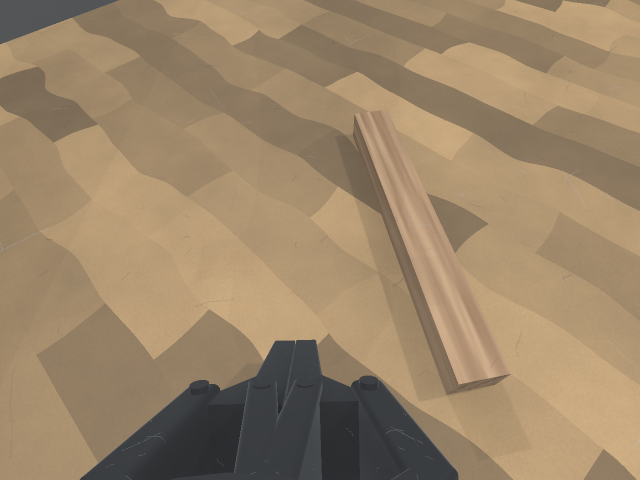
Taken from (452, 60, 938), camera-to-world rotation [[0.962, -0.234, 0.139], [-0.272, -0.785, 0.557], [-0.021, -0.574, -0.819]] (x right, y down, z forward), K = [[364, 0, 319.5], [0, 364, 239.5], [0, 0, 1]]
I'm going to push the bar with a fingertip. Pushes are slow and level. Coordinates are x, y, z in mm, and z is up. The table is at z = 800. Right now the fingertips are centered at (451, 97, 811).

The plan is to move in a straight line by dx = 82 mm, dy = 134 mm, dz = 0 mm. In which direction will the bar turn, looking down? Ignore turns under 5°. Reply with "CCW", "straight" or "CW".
CW

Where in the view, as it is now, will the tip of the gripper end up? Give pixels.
(380, 101)

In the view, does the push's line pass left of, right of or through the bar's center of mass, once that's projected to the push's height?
Left of it

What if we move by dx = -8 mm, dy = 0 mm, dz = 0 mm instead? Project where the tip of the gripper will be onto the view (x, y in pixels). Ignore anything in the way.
(274, 377)

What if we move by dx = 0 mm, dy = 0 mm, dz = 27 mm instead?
(289, 344)

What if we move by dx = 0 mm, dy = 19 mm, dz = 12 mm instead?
(280, 306)

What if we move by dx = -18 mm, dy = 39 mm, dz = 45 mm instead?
(193, 214)
